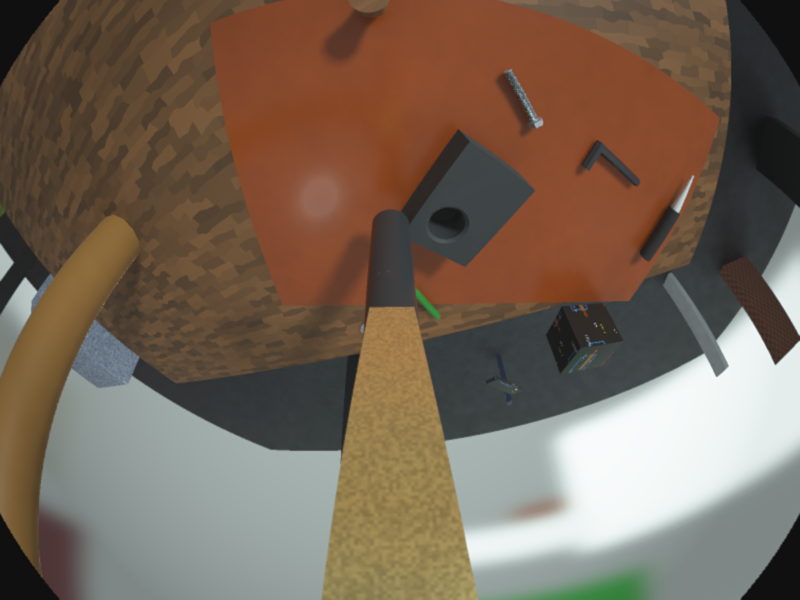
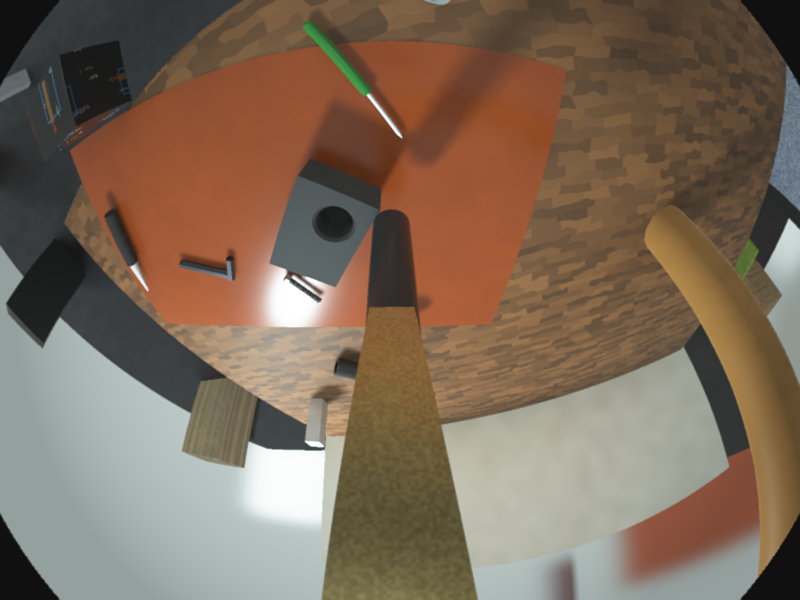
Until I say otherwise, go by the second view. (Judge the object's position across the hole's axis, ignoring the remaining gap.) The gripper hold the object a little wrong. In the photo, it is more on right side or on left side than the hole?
Right side
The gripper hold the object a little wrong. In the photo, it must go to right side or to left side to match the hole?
Left side
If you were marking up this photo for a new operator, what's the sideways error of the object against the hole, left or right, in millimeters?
Right, 36 mm
